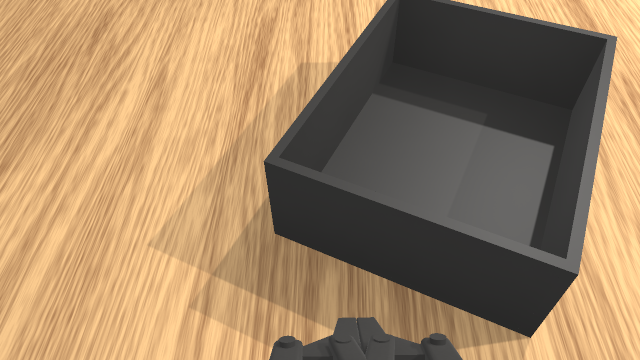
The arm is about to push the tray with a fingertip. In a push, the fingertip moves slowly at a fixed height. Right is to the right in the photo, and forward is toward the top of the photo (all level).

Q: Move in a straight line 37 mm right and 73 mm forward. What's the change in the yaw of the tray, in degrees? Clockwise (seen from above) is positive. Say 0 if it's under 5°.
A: 0

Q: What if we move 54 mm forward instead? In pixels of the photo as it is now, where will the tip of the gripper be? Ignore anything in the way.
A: [349, 204]
